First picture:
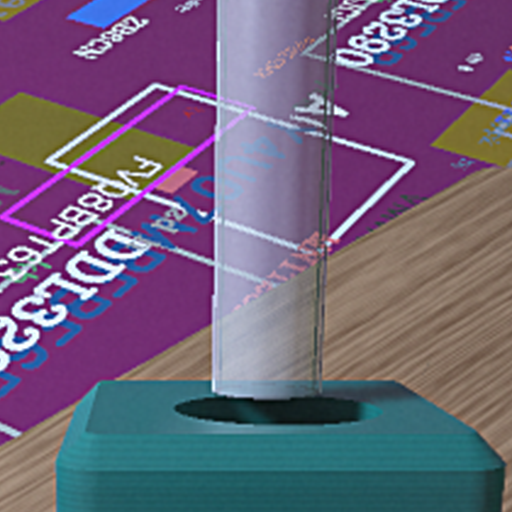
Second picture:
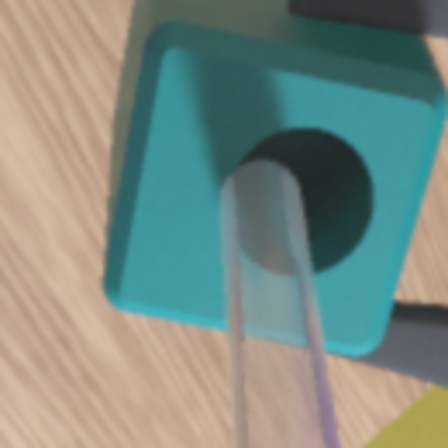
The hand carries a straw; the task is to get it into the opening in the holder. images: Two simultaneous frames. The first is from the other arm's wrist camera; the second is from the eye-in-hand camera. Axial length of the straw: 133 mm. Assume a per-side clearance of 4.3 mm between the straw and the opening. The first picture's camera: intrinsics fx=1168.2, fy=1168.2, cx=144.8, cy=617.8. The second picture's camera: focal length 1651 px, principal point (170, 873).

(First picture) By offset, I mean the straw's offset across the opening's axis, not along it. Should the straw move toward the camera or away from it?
toward
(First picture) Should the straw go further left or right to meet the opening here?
right
